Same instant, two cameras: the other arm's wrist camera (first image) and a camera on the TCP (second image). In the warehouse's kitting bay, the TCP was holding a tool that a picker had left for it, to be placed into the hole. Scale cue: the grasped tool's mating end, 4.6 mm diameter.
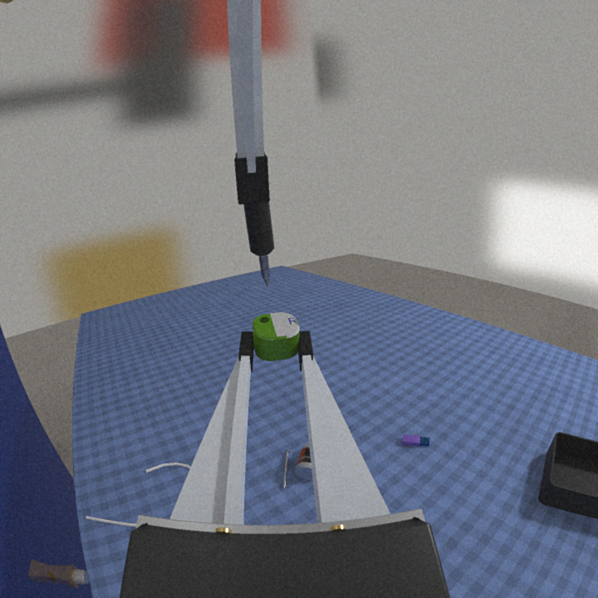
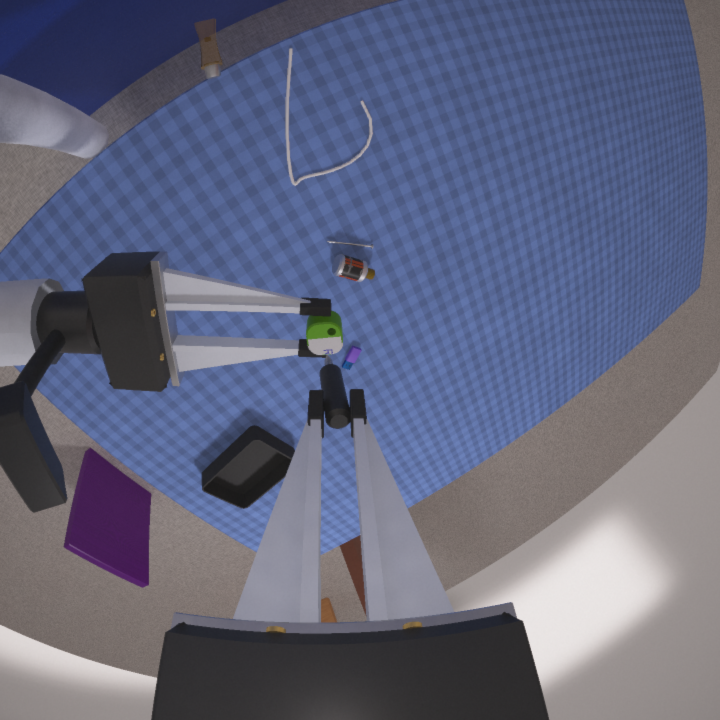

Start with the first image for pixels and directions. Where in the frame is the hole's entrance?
[264, 319]
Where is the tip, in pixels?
[267, 286]
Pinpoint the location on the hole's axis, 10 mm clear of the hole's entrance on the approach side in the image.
[263, 304]
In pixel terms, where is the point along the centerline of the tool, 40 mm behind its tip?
[256, 208]
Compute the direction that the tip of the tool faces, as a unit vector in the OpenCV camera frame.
[0.09, 0.87, 0.49]
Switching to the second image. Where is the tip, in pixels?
[327, 355]
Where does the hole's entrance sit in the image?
[331, 331]
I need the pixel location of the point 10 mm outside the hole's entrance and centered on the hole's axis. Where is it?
[331, 340]
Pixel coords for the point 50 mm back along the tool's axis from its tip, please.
[336, 407]
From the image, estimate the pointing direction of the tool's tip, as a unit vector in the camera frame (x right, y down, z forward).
[-0.15, -0.51, 0.85]
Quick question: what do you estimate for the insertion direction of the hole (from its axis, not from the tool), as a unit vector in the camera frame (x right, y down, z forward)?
[-0.05, -0.61, 0.79]
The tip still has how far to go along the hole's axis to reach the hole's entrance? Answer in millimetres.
23 mm
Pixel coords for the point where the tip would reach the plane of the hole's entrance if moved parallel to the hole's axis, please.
[327, 334]
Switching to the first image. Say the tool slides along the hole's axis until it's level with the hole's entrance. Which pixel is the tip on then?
[268, 322]
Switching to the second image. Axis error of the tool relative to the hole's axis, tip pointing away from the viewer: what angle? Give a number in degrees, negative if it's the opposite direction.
6
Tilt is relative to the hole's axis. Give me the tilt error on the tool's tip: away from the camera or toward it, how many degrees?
Away from the camera, 6°
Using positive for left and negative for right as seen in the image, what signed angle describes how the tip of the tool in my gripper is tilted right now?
5°
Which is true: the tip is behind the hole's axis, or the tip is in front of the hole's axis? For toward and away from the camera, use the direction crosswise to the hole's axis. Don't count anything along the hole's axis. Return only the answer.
Behind
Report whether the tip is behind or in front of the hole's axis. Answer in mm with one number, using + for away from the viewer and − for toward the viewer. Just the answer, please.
2
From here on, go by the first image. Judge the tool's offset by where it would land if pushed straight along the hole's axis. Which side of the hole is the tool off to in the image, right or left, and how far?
Right, 2 mm
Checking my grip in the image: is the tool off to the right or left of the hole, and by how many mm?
Right, 2 mm
